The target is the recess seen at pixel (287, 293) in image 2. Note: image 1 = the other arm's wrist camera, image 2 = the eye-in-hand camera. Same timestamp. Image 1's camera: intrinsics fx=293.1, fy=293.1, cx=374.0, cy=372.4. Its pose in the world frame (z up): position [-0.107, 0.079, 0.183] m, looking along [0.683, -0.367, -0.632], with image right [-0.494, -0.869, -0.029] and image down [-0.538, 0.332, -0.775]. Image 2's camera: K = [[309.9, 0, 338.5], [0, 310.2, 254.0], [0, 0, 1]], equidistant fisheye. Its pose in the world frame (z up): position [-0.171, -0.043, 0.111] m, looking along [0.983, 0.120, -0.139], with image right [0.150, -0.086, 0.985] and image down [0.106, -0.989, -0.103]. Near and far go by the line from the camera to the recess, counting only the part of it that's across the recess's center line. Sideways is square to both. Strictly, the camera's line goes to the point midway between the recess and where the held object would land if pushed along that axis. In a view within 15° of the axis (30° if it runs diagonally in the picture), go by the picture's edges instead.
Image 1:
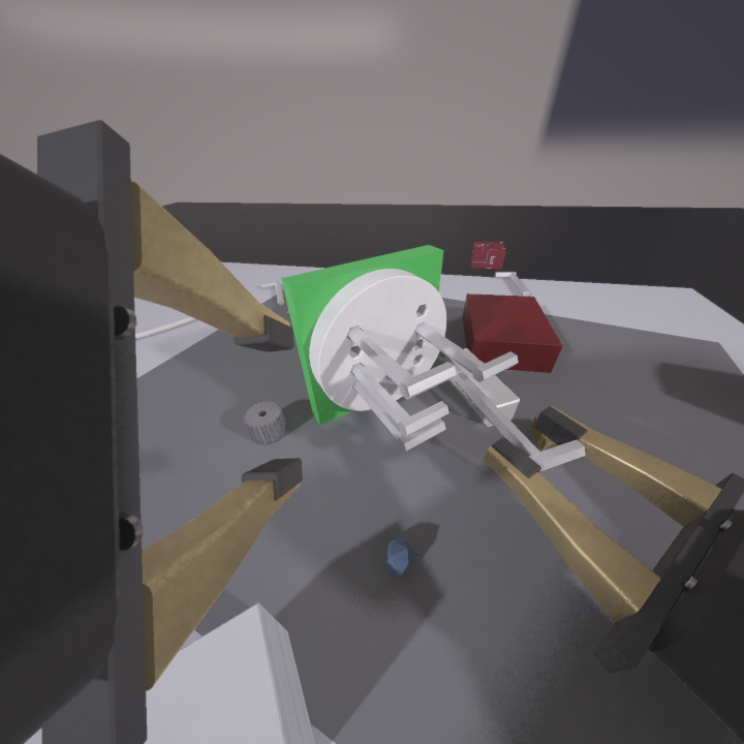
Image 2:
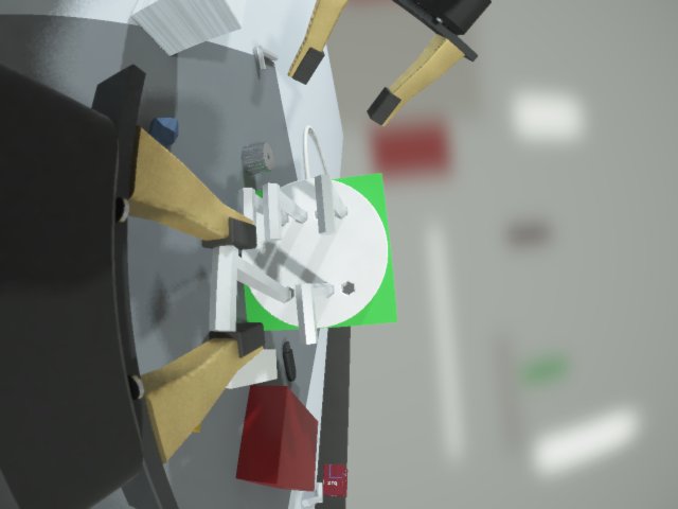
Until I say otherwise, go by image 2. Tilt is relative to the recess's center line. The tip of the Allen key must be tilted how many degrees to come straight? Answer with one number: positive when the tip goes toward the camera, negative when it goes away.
+2°

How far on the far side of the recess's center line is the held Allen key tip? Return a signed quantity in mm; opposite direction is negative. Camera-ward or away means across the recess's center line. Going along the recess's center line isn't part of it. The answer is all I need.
-12.1
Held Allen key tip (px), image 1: (459, 377)
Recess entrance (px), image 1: (418, 360)
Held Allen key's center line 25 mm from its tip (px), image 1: (481, 401)
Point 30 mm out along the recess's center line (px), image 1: (443, 381)
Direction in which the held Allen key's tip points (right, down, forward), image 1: [-0.32, -0.57, 0.76]
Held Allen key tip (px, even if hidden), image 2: (284, 295)
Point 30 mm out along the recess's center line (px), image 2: (272, 294)
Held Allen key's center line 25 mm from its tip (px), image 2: (269, 287)
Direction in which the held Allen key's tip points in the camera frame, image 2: [0.14, 0.30, 0.94]
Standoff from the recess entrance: 42.5 mm
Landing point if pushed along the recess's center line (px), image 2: (303, 293)
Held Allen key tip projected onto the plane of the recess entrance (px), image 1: (420, 347)

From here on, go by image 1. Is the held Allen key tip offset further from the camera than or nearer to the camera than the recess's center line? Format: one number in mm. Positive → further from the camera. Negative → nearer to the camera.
-8.4

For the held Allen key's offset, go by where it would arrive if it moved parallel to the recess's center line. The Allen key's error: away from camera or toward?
Toward the camera.
